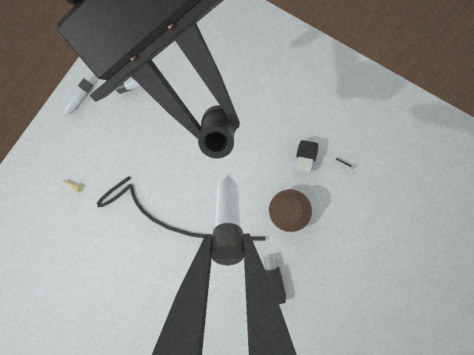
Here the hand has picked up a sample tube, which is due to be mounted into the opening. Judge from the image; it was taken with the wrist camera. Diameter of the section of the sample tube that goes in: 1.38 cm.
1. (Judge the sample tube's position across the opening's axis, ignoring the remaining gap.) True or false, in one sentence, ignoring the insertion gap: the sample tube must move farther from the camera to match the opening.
False, it must not move farther from the camera.
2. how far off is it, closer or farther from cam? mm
farther, 14.6 mm
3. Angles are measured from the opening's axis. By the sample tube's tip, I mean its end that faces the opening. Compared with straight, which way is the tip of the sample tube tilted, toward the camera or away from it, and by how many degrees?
Toward the camera, 3°
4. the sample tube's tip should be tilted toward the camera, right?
no
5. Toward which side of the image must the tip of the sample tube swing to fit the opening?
Right
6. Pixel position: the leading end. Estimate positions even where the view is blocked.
[228, 176]
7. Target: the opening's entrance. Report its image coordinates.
[216, 143]
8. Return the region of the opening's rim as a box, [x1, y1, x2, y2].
[204, 132, 227, 152]
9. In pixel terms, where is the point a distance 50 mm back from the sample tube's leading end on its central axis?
[227, 233]
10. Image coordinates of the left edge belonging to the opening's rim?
[204, 141]
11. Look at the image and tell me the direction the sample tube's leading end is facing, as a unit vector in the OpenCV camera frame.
[-0.02, -0.61, 0.79]
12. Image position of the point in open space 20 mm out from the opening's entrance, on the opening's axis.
[213, 157]
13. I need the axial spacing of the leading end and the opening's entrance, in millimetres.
19.4 mm
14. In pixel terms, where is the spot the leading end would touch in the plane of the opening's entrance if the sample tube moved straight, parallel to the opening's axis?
[229, 162]
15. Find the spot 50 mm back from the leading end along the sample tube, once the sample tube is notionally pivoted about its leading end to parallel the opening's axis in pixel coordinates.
[224, 229]
